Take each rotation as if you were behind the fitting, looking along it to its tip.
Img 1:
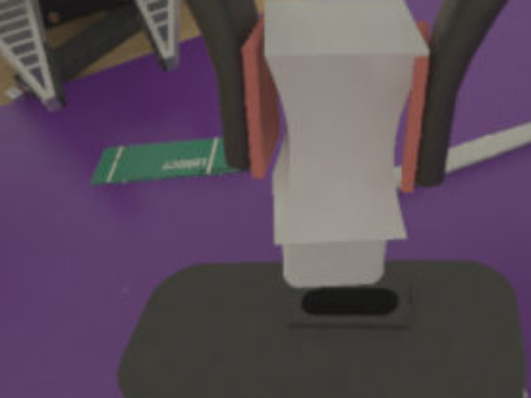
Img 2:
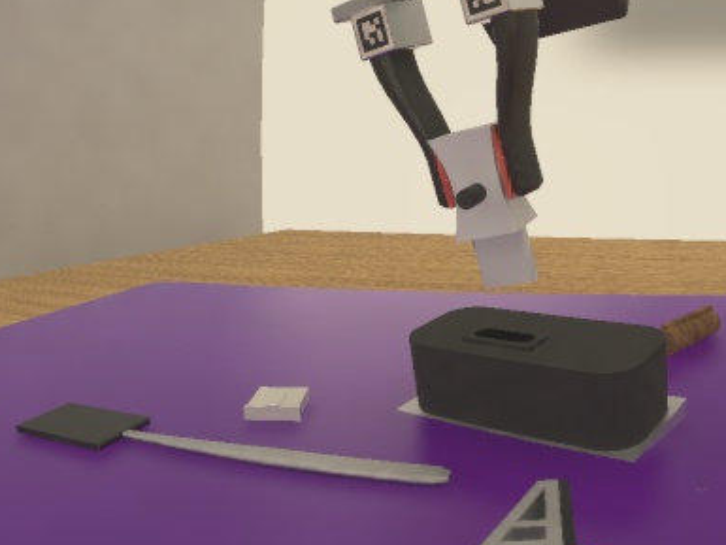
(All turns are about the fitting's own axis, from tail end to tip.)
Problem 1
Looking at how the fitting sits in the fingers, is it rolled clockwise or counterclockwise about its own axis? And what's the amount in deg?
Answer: 13° counterclockwise
